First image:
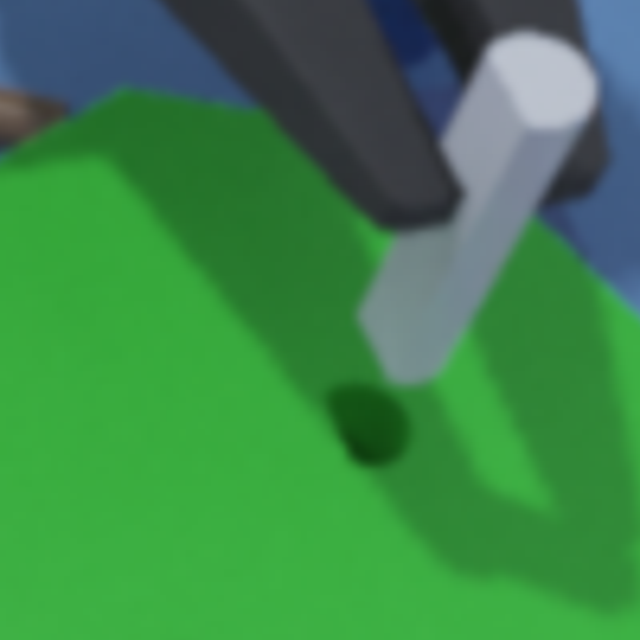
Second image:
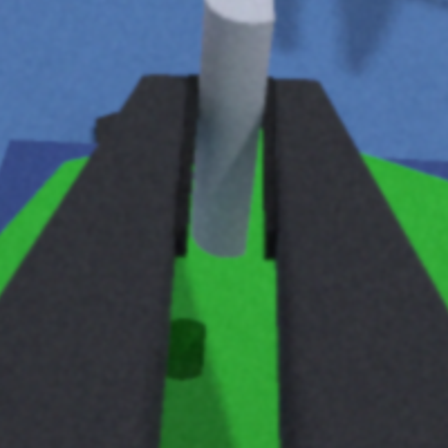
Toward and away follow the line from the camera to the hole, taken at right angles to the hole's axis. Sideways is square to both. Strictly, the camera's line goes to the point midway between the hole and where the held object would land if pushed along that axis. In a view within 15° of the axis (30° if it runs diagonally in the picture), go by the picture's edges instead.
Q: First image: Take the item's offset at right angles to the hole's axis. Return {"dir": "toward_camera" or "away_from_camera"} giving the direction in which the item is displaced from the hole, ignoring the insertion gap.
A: {"dir": "toward_camera"}

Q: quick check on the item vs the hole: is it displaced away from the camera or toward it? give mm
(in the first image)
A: toward the camera, 8.2 mm

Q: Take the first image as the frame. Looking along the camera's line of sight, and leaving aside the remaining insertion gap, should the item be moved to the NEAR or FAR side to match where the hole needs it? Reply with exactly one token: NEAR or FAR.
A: FAR

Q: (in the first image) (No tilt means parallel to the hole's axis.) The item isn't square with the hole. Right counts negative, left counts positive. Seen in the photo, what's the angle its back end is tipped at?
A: 2°

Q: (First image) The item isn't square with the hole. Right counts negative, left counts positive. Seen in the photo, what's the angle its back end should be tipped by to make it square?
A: -2°

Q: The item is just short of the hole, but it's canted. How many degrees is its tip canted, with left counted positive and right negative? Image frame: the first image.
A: -2°

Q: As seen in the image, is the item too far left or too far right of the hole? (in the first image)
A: Too far left

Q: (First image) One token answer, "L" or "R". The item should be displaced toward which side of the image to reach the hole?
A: R

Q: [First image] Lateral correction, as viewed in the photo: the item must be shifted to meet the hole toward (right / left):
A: Right

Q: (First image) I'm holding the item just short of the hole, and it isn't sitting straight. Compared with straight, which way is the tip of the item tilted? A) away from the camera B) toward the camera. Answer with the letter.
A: A

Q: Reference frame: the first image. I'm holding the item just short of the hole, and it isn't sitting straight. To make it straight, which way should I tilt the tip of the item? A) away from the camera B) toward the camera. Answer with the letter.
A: B
